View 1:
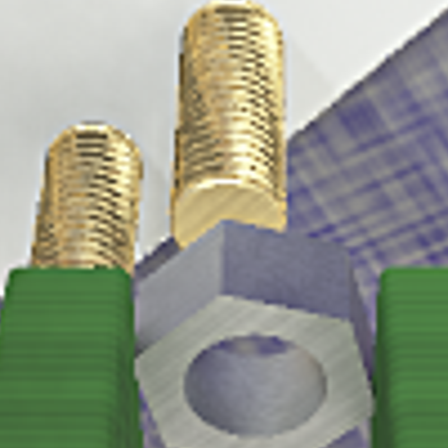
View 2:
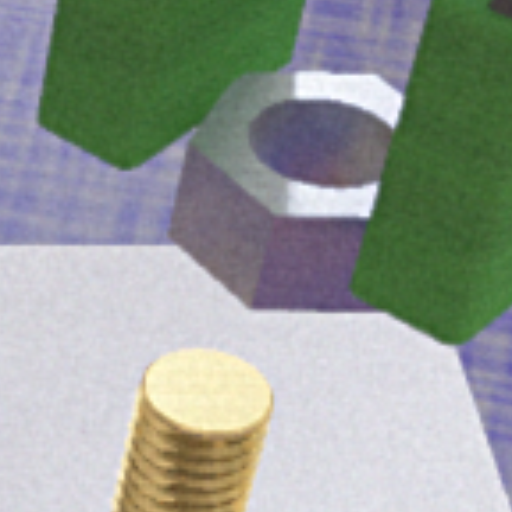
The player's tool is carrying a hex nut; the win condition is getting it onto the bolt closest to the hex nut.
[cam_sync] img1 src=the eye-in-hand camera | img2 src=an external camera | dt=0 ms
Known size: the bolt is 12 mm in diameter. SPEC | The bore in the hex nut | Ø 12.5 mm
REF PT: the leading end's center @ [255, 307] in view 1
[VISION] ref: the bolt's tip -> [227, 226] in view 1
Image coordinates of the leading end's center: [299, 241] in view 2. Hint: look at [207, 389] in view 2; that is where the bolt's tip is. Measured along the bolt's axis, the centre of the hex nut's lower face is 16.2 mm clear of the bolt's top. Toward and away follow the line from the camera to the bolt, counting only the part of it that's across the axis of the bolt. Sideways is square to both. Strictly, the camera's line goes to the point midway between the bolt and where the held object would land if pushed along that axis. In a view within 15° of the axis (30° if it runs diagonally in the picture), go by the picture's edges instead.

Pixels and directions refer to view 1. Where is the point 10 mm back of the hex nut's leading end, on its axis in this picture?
[255, 385]

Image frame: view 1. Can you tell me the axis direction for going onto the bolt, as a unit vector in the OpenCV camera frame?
[0.00, -0.64, 0.77]

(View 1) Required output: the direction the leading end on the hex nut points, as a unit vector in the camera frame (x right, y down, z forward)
[0.00, -0.64, 0.77]

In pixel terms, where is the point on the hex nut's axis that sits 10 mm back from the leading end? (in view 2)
[325, 144]

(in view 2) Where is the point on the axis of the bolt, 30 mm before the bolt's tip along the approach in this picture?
[276, 110]

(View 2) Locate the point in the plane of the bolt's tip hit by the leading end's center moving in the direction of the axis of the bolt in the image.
[261, 385]

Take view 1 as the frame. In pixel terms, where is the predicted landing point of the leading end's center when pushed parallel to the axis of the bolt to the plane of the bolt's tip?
[256, 196]

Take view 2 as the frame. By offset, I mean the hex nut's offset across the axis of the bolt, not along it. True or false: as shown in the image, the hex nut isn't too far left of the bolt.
True

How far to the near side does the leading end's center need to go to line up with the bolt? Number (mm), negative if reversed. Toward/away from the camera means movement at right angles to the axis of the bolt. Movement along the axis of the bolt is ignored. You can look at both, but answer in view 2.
+2.0

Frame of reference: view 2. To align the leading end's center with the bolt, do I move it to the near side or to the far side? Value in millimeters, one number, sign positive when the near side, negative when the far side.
+2.0

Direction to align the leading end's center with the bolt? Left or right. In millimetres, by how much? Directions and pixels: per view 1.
Left, 2.9 mm

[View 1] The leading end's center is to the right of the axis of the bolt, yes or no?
Yes
